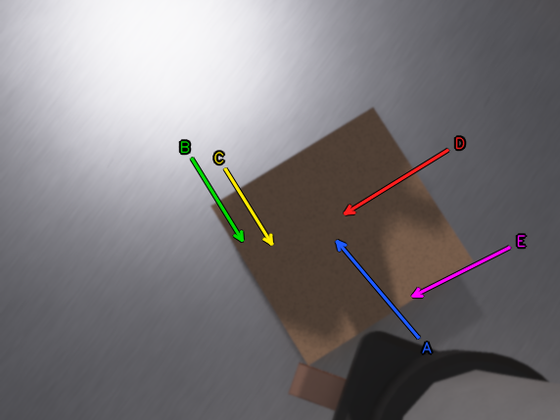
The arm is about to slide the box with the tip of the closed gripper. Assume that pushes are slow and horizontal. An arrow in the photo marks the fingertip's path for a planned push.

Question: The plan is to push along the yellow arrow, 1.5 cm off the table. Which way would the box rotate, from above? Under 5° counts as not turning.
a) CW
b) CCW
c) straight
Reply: b
